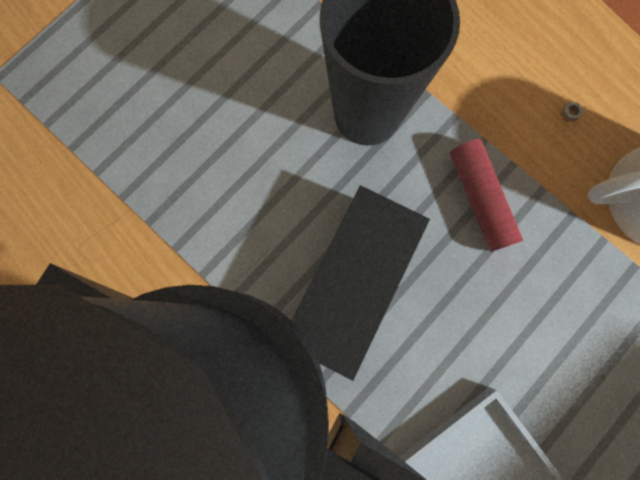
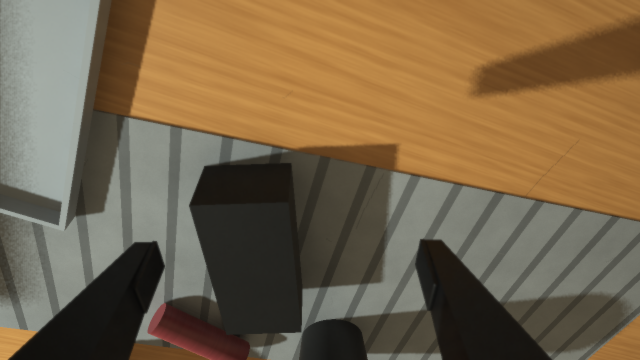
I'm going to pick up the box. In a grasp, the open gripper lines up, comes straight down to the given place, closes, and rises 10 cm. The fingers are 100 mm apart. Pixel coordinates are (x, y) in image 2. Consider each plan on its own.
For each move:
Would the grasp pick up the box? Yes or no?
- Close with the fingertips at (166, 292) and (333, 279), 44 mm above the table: No
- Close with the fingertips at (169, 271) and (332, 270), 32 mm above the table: Yes
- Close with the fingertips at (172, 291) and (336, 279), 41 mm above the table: No
